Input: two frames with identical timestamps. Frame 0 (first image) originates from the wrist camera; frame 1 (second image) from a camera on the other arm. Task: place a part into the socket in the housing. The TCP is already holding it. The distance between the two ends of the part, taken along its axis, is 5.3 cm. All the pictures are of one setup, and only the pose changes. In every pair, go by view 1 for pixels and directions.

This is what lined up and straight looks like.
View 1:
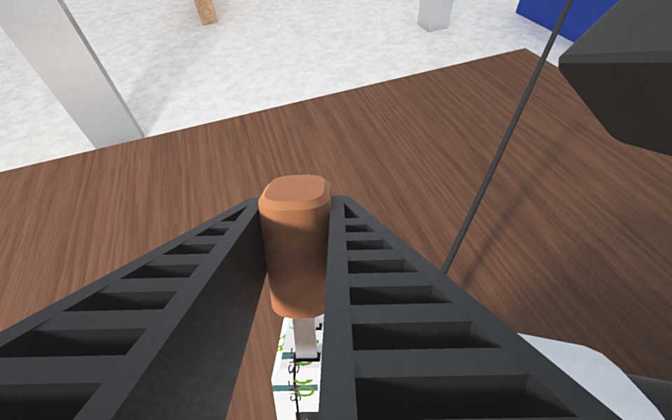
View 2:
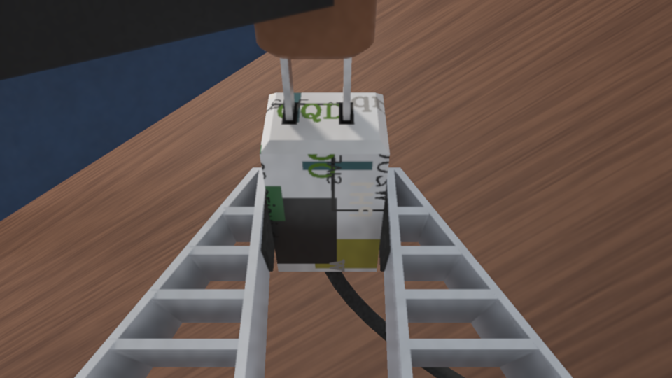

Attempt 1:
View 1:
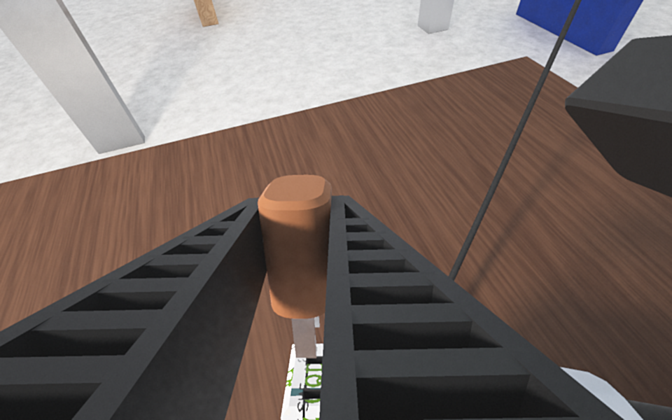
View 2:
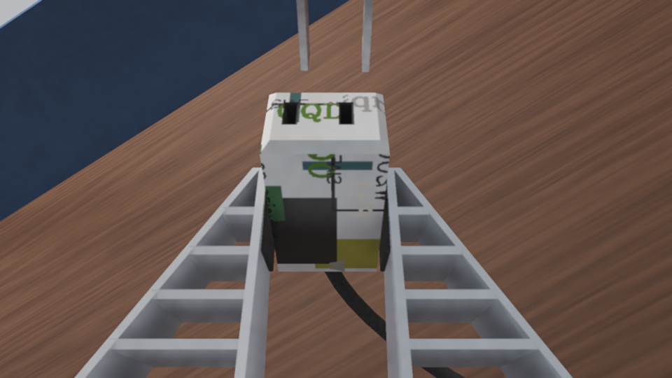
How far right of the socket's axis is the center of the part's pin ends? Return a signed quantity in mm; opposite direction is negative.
-1.8
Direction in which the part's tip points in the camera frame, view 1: [0.03, 0.91, 0.40]

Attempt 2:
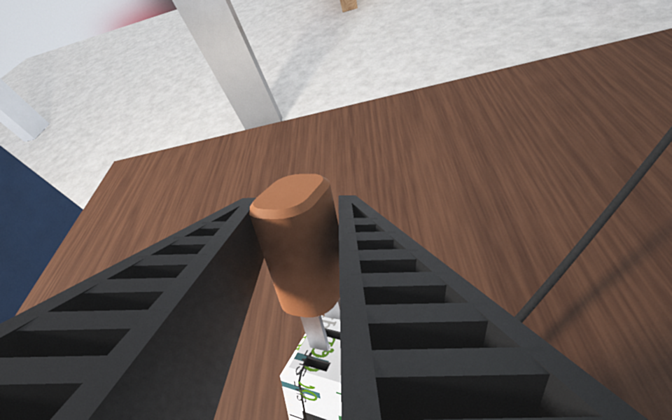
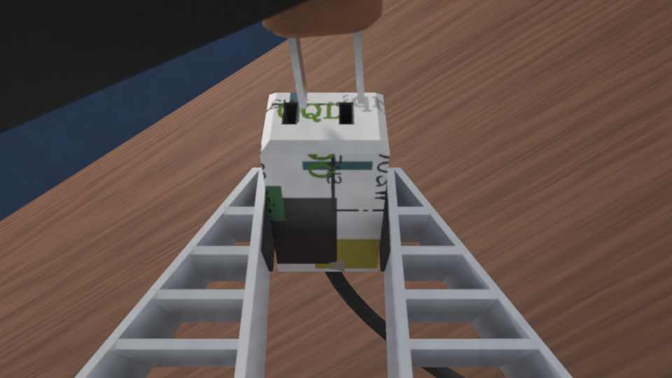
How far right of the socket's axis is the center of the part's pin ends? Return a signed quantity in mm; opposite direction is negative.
1.6
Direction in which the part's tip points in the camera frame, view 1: [0.18, 0.87, 0.47]

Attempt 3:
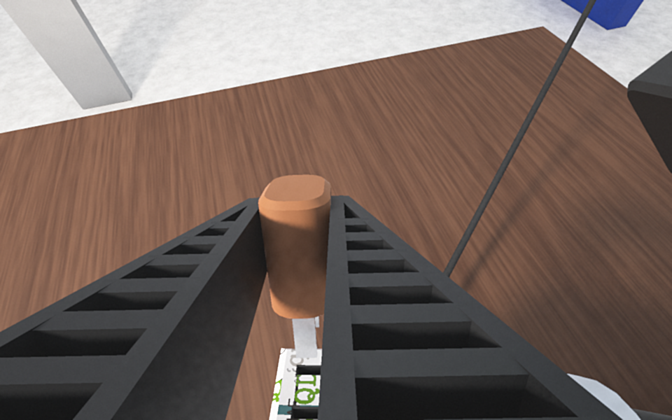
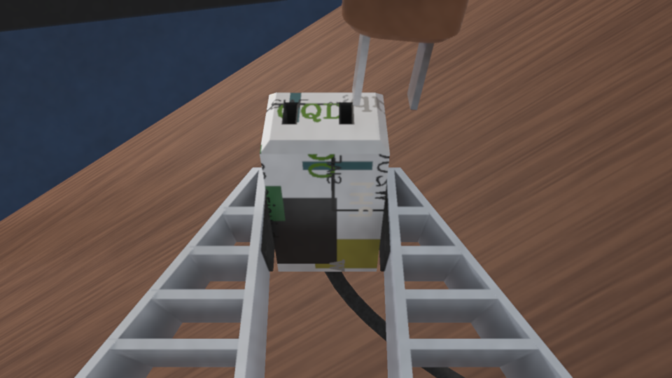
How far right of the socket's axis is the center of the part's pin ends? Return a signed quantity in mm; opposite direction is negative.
0.6
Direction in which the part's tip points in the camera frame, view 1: [0.03, 0.91, 0.40]

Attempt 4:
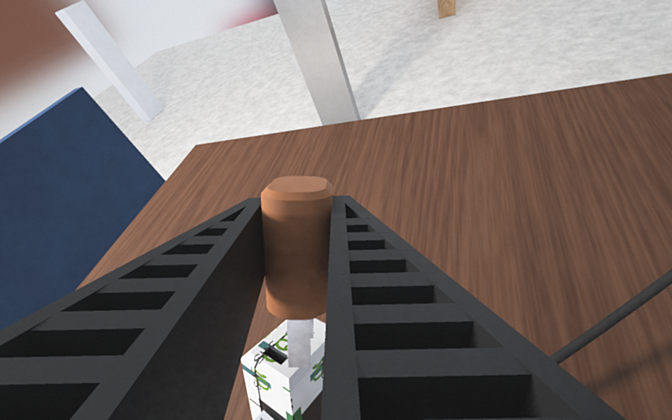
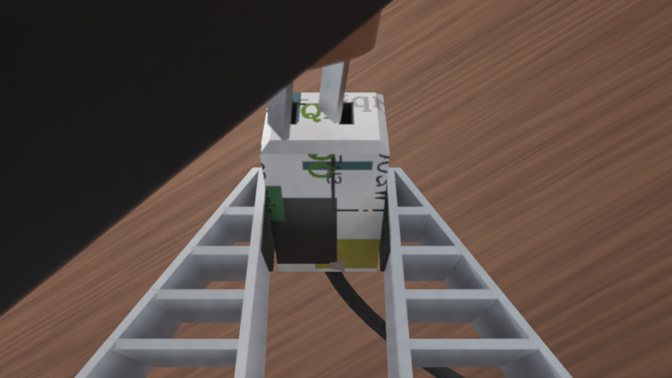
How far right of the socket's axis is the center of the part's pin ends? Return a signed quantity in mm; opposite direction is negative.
3.6
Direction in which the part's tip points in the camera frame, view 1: [-0.01, 0.96, 0.29]
